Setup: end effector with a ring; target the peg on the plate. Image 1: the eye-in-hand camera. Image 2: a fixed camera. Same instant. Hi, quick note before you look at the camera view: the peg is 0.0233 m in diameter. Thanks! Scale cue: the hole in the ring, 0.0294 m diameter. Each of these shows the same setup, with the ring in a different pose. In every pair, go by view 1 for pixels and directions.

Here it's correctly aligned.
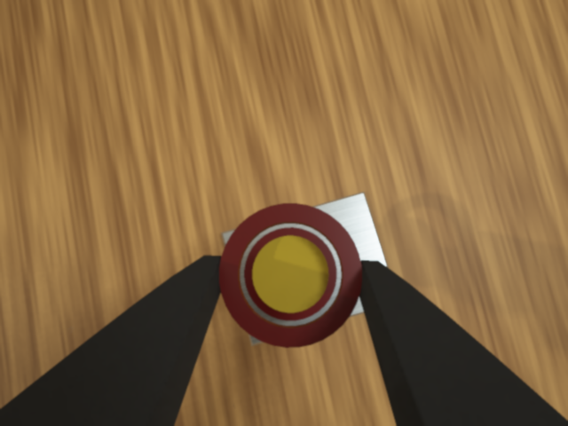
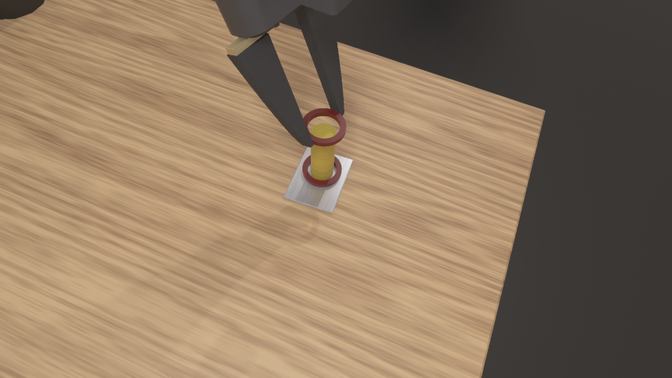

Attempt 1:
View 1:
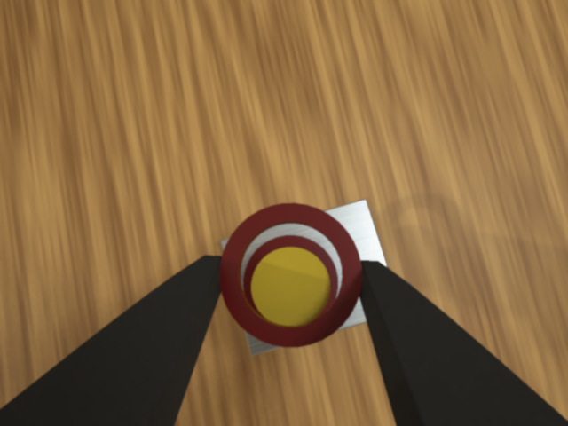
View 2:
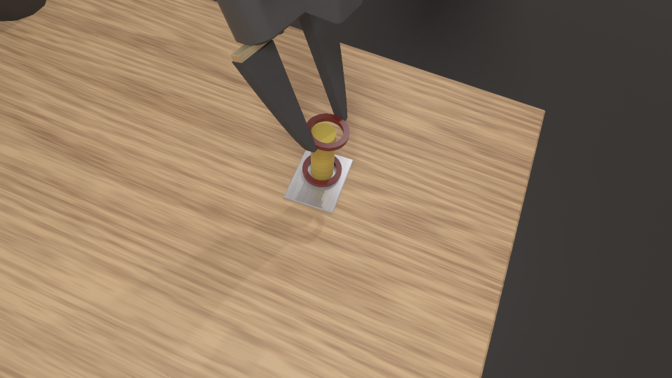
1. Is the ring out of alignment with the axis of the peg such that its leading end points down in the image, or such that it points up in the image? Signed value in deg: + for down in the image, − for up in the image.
0.9

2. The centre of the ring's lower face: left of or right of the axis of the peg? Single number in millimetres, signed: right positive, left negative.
0.1

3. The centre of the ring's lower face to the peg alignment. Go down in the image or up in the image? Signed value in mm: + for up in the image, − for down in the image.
-3.8
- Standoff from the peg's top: 2.1 mm

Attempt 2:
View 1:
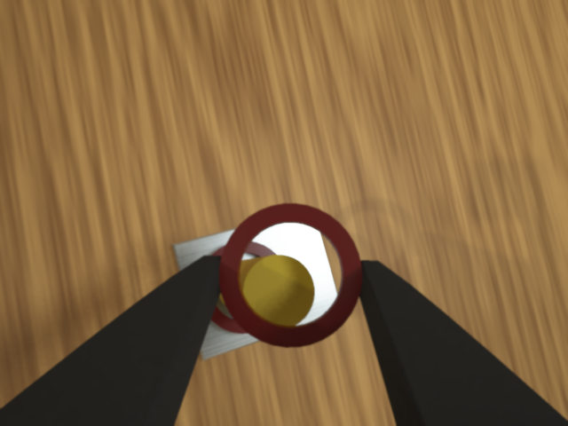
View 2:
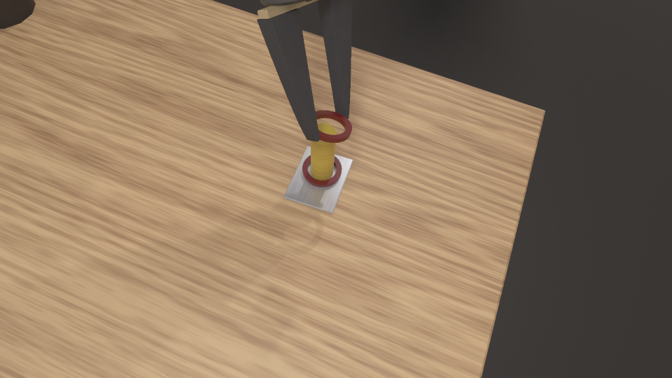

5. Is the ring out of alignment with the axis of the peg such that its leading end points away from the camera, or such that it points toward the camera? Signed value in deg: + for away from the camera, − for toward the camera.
16.5

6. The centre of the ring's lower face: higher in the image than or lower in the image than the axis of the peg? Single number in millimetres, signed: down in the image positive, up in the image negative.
-5.5
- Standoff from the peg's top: 11.2 mm

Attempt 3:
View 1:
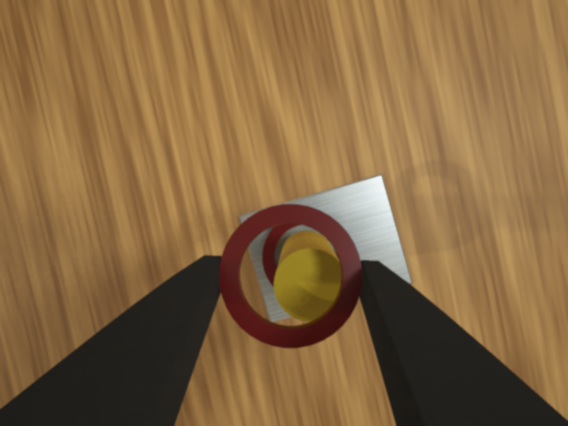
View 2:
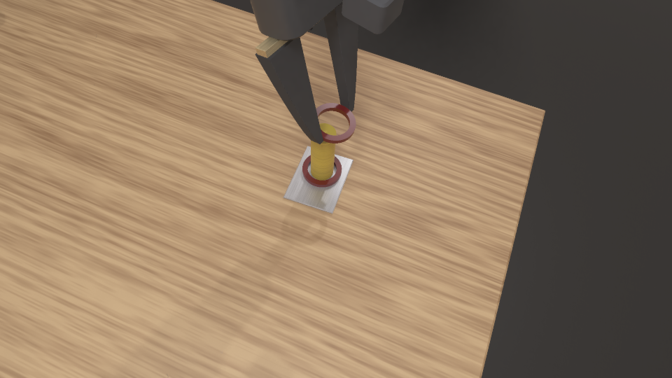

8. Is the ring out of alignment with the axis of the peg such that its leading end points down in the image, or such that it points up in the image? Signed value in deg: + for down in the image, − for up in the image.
7.5

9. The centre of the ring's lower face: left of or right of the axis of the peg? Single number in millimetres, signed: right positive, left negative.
-6.2

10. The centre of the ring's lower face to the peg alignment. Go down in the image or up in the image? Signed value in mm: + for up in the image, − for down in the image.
-5.5
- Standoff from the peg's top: 10.4 mm

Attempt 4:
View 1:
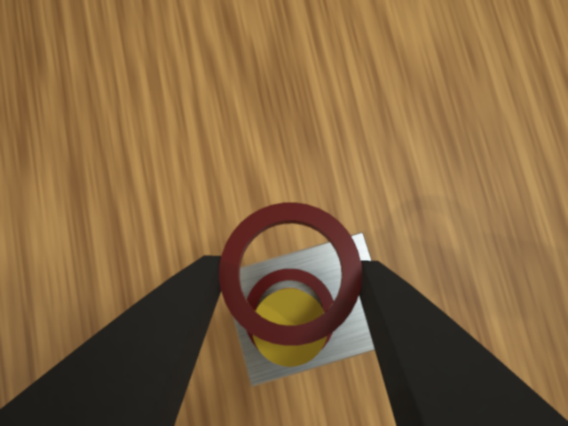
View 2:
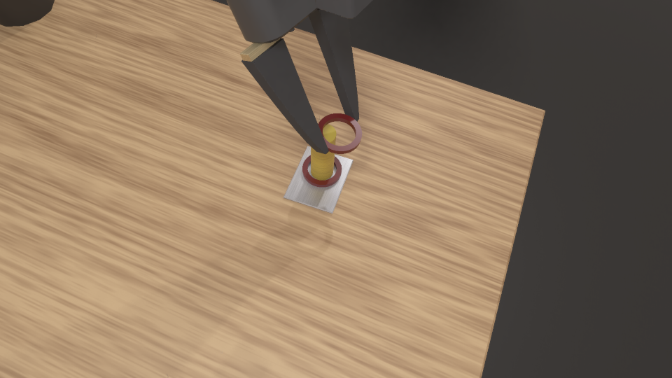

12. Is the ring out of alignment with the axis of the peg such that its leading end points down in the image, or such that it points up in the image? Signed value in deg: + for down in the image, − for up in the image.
5.1

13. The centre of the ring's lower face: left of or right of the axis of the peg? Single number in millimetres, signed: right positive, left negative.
0.2

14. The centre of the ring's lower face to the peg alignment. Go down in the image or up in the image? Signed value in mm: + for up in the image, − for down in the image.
-16.3
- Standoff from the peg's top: 10.2 mm
